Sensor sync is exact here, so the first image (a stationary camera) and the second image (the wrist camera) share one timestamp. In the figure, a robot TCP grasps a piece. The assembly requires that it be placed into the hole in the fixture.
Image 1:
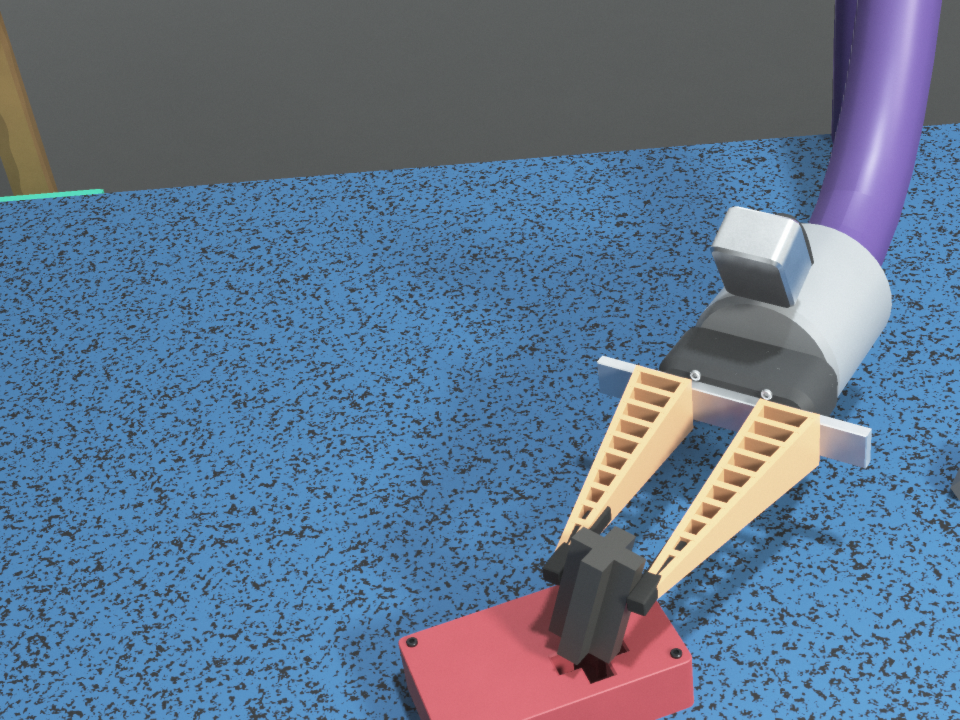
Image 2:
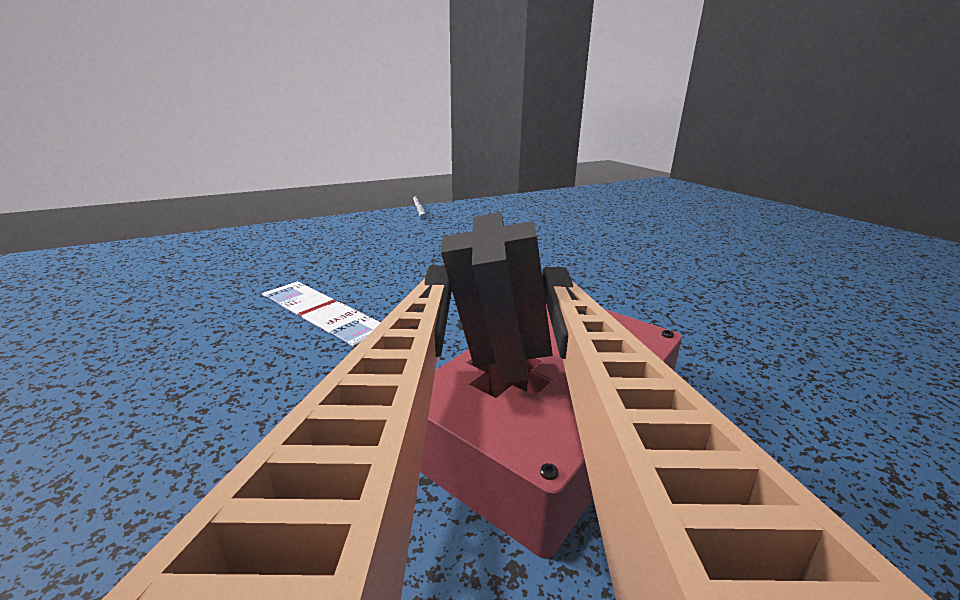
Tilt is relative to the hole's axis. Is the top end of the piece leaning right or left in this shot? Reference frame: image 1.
Right.

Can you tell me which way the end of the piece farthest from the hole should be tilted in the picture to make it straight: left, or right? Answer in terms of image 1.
Left

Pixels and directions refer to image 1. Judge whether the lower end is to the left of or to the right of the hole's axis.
Left

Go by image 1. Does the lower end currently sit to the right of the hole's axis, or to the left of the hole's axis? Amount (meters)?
0.0012 m left
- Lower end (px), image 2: (512, 352)
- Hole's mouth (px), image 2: (509, 370)
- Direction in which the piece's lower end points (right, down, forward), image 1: [-0.16, 0.83, 0.54]

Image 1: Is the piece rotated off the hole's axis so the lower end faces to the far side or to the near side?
Near side
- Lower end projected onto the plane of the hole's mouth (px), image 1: (585, 653)
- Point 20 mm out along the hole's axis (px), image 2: (511, 323)
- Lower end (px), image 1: (583, 640)
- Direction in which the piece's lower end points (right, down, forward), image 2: [0.18, 0.78, 0.60]
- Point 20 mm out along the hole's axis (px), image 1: (584, 618)
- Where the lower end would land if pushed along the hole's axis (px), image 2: (511, 369)
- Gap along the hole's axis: 0.0076 m
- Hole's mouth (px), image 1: (588, 653)
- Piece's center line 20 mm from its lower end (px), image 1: (593, 604)
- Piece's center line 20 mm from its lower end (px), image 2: (503, 310)

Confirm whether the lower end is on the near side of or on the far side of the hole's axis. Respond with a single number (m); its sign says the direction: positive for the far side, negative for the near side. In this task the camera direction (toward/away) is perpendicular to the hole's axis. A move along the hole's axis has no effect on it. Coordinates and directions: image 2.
0.0010

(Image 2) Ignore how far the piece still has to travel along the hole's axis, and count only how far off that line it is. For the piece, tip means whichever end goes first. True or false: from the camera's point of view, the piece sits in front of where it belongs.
False

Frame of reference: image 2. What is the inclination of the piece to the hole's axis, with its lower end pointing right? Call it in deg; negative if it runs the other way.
11

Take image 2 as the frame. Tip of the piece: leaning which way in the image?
Right
